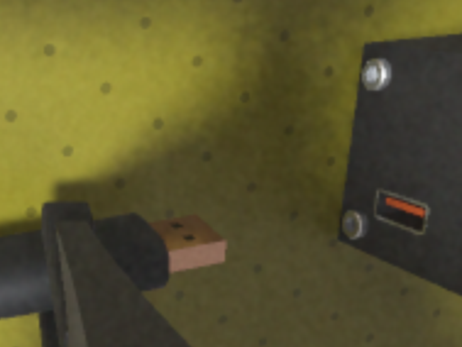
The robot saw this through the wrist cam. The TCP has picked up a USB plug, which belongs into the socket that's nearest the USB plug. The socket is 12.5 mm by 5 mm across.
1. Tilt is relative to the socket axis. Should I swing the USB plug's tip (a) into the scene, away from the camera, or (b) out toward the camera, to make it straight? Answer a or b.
a
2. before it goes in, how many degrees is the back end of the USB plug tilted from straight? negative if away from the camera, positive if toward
-4.0°
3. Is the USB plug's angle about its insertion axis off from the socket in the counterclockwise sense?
No.
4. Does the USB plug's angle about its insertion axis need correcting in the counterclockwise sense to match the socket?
Yes.
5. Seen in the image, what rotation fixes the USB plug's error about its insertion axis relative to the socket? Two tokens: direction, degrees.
anticlockwise 7.5
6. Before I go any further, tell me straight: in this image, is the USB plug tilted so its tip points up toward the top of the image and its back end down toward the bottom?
Yes
